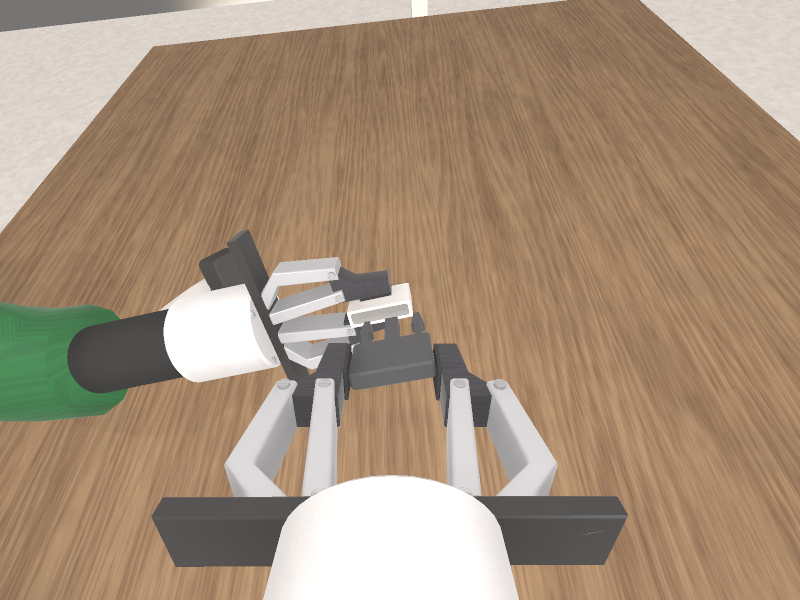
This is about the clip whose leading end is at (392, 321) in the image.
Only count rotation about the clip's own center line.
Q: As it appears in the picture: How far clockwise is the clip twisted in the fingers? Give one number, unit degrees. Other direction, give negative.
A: -12
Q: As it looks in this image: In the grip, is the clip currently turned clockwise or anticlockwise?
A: anticlockwise
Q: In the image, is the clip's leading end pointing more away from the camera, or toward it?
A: away
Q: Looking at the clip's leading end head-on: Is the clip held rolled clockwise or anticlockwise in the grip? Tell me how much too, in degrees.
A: 12 degrees clockwise
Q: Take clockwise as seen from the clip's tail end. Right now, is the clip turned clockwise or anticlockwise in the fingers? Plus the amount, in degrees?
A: 12 degrees anticlockwise
